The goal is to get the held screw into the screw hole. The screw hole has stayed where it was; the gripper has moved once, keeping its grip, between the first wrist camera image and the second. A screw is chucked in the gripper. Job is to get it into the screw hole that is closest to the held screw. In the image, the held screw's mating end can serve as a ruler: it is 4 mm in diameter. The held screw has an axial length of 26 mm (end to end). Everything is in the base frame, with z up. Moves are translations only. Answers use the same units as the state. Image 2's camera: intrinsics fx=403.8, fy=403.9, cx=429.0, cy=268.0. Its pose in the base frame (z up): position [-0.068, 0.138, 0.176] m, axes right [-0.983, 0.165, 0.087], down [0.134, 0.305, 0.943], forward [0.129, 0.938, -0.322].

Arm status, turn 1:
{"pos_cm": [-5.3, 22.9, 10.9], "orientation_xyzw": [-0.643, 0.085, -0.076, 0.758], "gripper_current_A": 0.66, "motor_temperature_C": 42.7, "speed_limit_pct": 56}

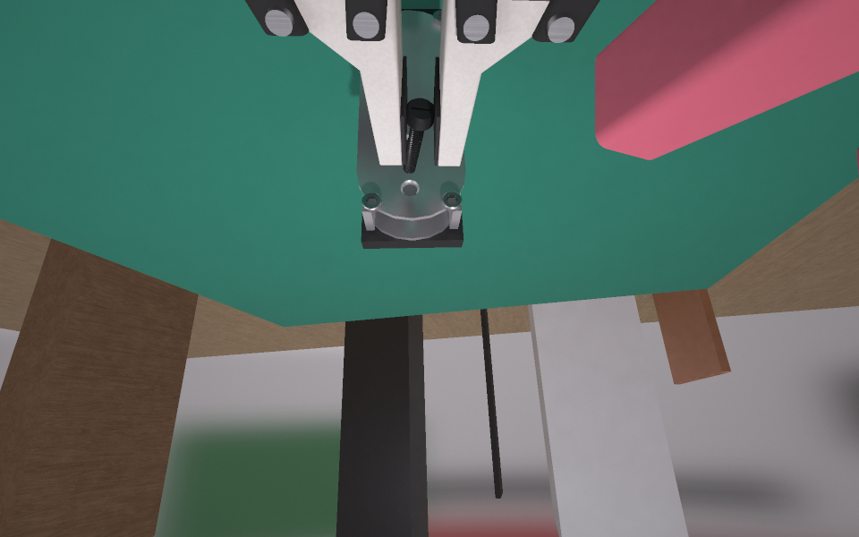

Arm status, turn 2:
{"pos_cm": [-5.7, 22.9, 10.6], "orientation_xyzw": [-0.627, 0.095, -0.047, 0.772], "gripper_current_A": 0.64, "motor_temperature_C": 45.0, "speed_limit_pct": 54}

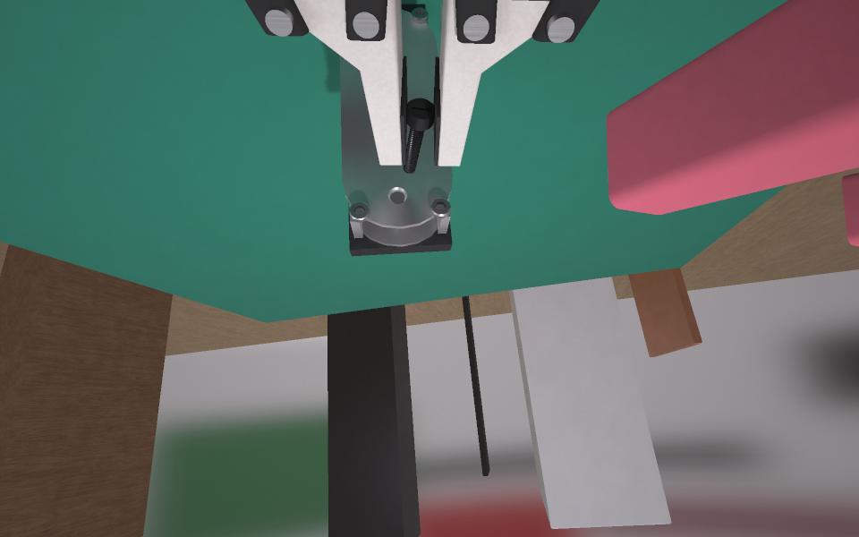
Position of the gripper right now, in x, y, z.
[-5.7, 22.9, 10.6]
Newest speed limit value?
54%
